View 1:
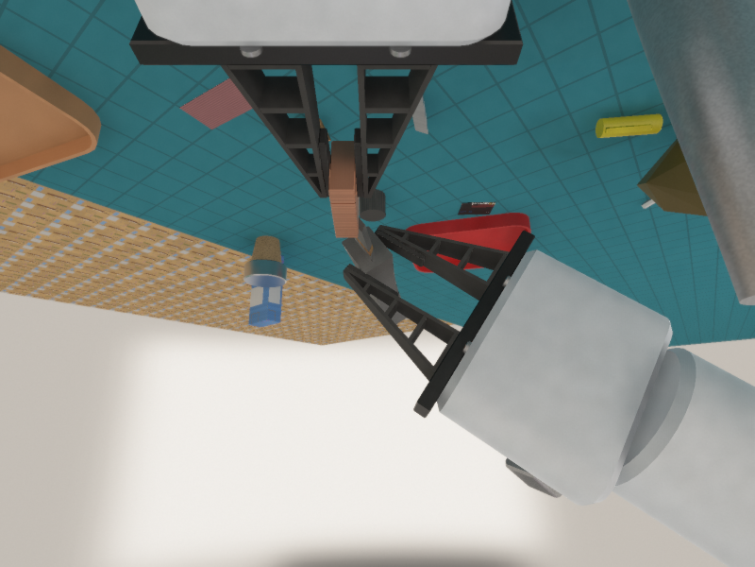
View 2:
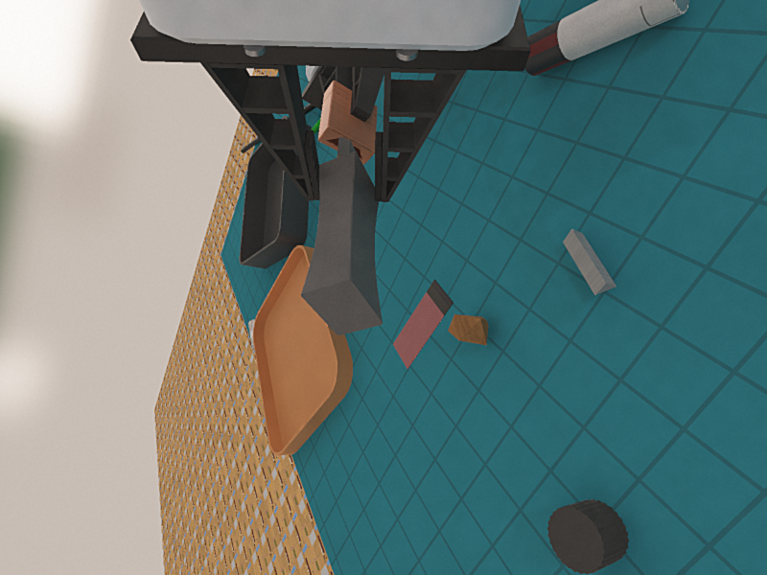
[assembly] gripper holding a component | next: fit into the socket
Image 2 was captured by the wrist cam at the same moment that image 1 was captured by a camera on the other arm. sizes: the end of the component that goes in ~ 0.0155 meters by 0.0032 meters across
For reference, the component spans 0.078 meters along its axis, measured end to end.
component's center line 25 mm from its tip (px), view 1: (368, 254)
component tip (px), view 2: (351, 151)
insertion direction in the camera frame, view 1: [0.00, -0.46, -0.89]
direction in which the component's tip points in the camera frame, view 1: [-0.19, -0.52, -0.83]
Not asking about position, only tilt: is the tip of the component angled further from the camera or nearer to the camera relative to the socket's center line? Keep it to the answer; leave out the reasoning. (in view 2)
further
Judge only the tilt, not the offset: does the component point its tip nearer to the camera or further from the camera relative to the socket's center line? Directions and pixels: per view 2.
further
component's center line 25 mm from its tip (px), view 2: (349, 190)
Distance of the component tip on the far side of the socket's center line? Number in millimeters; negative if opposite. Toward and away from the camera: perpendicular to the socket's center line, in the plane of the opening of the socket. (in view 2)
-2.4
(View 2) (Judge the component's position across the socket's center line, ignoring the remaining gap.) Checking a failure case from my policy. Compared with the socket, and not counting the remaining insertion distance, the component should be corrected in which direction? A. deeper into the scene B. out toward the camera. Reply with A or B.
A
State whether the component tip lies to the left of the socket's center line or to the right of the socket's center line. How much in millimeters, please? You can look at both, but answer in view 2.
2.0 mm right
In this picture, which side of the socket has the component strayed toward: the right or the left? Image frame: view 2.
It has strayed toward the right.
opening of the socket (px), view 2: (346, 147)
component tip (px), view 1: (356, 219)
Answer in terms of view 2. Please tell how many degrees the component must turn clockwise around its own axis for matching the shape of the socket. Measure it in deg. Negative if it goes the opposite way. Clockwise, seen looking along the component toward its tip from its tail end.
-32
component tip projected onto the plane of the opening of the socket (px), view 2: (352, 143)
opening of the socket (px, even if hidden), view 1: (347, 214)
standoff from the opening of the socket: 4.2 mm
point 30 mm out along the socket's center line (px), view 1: (352, 254)
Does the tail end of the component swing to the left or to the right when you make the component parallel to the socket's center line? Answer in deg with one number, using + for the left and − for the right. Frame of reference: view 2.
1
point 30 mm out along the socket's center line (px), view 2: (341, 206)
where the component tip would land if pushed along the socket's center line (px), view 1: (355, 213)
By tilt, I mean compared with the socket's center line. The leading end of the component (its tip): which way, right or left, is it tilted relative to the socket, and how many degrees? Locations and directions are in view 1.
Left, 10°
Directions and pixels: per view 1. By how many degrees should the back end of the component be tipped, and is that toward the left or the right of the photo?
10°, toward the left.
